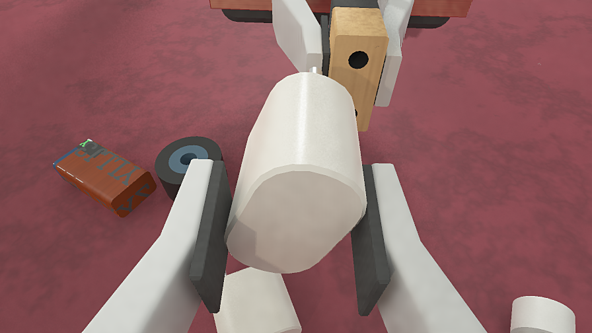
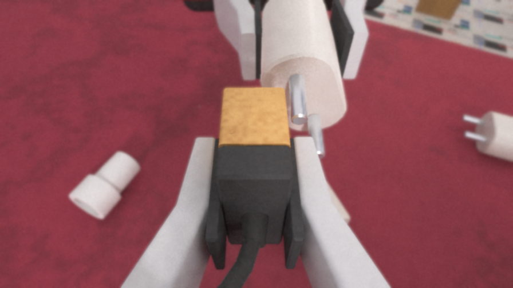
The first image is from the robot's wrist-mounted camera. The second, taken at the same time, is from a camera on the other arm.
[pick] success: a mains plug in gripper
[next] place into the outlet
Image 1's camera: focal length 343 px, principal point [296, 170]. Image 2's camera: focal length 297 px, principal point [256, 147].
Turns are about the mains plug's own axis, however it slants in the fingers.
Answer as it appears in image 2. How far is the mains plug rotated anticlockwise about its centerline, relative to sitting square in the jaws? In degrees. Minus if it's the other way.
24
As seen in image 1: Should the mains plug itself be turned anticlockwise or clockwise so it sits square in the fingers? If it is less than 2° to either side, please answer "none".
anticlockwise
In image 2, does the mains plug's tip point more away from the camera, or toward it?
toward
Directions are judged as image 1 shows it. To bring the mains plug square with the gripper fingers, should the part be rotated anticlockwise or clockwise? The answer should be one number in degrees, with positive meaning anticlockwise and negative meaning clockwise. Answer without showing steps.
24
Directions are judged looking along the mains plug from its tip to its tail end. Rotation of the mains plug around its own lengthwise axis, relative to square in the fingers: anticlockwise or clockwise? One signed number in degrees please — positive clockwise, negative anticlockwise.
-24
